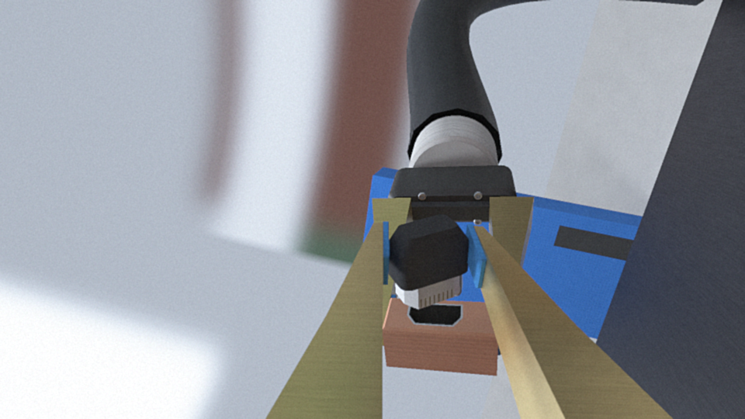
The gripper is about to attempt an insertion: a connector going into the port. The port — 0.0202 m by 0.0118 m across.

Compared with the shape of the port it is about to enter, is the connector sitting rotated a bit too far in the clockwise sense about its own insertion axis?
No
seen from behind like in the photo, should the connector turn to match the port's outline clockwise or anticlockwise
clockwise
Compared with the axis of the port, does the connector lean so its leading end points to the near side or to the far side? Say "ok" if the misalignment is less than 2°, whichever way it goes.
ok
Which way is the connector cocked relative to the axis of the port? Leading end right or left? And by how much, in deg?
2° left
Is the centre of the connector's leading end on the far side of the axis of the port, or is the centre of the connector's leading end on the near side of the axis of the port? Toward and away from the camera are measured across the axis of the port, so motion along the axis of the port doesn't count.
near side
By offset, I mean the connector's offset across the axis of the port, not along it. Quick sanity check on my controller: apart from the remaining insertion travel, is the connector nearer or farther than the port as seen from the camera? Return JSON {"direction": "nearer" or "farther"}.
{"direction": "nearer"}
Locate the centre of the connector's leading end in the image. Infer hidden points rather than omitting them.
[428, 294]
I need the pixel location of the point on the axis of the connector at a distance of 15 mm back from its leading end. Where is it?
[427, 258]
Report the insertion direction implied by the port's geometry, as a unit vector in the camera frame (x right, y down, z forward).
[0.10, 0.90, 0.42]
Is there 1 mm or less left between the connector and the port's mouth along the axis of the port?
no
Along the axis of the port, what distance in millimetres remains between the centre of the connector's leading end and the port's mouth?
17.9 mm
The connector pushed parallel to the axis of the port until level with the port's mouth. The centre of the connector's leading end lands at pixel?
[430, 333]
